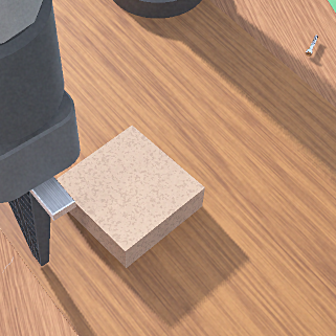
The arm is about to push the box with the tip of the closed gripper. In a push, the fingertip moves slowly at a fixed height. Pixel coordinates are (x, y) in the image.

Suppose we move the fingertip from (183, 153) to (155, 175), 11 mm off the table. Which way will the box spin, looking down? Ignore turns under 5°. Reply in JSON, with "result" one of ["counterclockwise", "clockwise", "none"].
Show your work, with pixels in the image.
In the image, it goes mostly left.
The center of mass is at (129, 194).
The push's line passes through the center of mass.
Pushing left, through the center of mass, slides it with almost no turn.
Answer: {"result": "none"}
